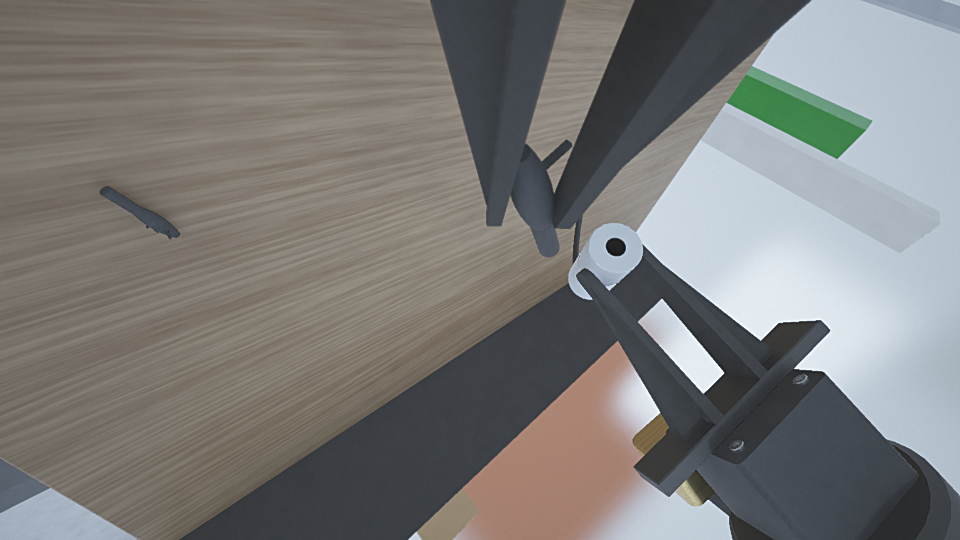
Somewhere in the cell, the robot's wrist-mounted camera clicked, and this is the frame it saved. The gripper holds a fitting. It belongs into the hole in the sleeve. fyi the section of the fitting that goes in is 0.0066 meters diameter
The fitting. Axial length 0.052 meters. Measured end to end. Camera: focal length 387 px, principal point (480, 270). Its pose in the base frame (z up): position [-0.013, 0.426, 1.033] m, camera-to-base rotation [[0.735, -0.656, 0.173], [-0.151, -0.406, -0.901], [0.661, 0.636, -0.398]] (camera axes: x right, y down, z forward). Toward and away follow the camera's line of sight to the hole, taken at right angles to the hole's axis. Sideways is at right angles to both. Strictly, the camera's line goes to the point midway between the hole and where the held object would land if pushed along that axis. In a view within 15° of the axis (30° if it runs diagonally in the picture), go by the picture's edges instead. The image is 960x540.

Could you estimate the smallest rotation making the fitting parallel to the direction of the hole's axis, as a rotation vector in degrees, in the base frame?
[11, 1, -9]
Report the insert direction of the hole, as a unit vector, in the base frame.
[0.00, -0.99, -0.16]
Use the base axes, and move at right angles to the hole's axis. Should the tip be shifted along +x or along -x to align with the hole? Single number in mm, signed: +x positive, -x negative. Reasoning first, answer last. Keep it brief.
Move right ≈ 19.1 mm, along [0.24, -0.16, 0.96]
Move farther from the camera ≈ 23.0 mm, along [0.97, 0.04, -0.24]
x: 19.1 × 0.24 + 23.0 × 0.97 = 26.9 mm
Answer: 26.9
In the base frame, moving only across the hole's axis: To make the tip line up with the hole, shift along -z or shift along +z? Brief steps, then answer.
Move right ≈ 19.1 mm, along [0.24, -0.16, 0.96]
Move farther from the camera ≈ 23.0 mm, along [0.97, 0.04, -0.24]
z: 19.1 × 0.96 + 23.0 × -0.24 = 12.8 mm
Answer: +z
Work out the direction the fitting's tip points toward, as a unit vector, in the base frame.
[0.15, -0.99, 0.02]
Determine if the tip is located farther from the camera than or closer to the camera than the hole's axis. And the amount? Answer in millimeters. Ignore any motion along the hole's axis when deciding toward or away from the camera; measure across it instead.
Closer, 23.0 mm
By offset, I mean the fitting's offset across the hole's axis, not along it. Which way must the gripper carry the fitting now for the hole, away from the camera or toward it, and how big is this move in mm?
Away from the camera, 23.0 mm.
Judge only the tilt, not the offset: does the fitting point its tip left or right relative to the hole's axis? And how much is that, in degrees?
Right, 12°
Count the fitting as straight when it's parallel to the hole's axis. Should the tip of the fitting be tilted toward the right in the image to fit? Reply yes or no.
no
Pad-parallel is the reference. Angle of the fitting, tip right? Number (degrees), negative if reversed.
19
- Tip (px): (549, 248)
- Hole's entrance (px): (615, 246)
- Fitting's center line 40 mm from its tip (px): (528, 183)
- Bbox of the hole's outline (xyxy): [606, 238, 625, 255]
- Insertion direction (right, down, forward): [0.04, 0.30, 0.95]
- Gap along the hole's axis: 23.2 mm
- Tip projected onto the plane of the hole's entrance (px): (541, 269)
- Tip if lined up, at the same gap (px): (636, 221)
